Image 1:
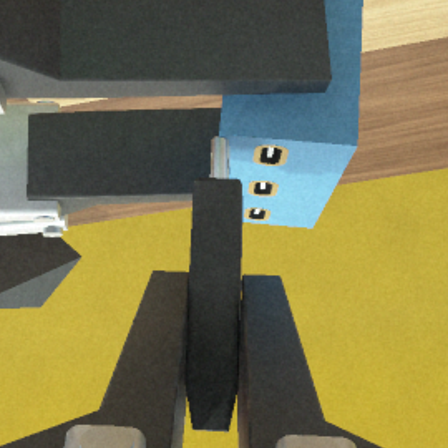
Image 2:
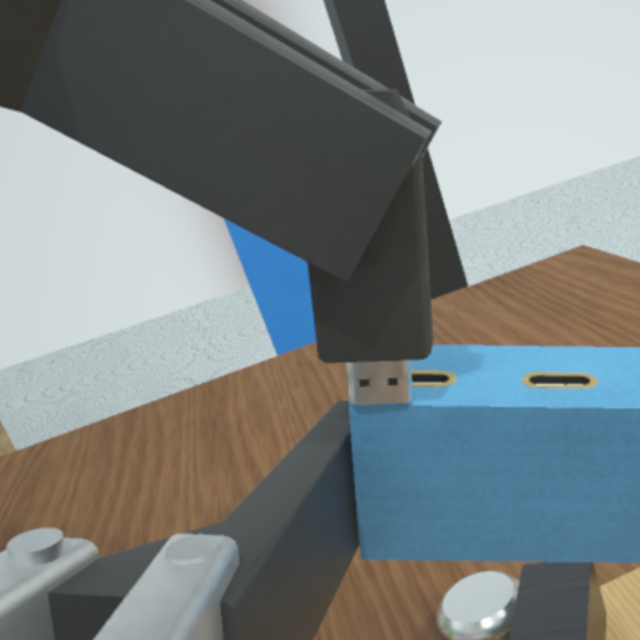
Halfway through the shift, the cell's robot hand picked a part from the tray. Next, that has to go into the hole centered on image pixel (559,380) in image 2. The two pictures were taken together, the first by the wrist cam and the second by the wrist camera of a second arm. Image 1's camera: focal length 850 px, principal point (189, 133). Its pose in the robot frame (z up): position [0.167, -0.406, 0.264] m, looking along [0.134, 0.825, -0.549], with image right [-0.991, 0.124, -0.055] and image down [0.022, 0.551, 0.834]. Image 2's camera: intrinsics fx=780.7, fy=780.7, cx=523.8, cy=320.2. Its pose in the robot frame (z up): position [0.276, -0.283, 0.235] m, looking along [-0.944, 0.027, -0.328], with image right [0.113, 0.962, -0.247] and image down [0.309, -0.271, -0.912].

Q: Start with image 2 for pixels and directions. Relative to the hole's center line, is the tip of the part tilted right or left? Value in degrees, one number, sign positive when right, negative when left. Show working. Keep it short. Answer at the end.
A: Tip at (381, 401)
10 mm back along its center line: (375, 330)
If it were straight, that would be at (377, 332)
The difference has a component of 2.5 px left
At about 7.89 px/mm, that's 2.5 / 7.89 = 0.3 mm
Its back end leans asin(0.3 / 10) = 2° that way, so its tip points right
So: 2
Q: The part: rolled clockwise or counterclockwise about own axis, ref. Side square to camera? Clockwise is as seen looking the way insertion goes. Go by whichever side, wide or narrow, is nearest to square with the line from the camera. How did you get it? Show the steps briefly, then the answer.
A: Across its tip, its midline runs from (350, 402) to (412, 400)
Square to the camera, that would run from (350, 404) to (412, 398)
So it's rolled about 9° clockwise
So: clockwise
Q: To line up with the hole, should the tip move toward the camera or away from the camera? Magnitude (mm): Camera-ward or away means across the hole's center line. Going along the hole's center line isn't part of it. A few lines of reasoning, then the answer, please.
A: Image 2: tip at (381, 401), hole at (559, 380)
Image 1: tip at (221, 145), hole at (263, 188)
Let g be the gap along the axis, d the offset away from image 2's camera, and s the offset to the right in image 2
s ≈ -24.4 mm
In image 2 it looks -3.8 mm out along the axis: 0.89 g + 0.45 d + 0.06 s = -3.8
In image 1 it looks -6.6 mm across the axis (right is positive): 1.0 d + 0.02 s = -6.6
Solving: g = 0.5 mm, d = -6.1 mm
So: away, 6.1 mm
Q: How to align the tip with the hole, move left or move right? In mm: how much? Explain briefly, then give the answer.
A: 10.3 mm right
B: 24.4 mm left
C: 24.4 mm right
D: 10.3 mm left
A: Tip at (381, 401), hole at (559, 380)
Gap along the axis ≈ 0.3 mm
Pushed straight in, it lands at (381, 403)
Its miss has a component of 177.9 px left
Scale that way ≈ 7.3 px/mm
Offset = 177.9 / 7.3 = 24.4 mm
So: C
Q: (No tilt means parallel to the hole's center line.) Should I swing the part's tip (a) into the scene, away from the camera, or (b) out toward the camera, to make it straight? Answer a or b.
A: a
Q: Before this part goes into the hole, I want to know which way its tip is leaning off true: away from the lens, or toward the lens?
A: Toward the lens
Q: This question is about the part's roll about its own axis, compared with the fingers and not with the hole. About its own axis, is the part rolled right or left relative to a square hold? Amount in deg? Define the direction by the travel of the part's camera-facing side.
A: right, 3 degrees
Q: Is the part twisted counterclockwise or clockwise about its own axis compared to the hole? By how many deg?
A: counterclockwise, 3 degrees
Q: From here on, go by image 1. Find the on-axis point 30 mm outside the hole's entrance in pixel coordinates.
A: (250, 367)
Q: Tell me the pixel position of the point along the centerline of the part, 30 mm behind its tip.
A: (213, 355)
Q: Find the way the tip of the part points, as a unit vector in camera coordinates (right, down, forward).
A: [0.05, -0.94, 0.34]
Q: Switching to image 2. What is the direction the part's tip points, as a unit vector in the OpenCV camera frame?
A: [0.02, 0.94, 0.33]
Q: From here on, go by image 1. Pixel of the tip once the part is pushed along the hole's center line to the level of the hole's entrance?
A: (221, 143)
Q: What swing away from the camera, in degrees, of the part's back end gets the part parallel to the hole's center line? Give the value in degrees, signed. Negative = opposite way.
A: 2
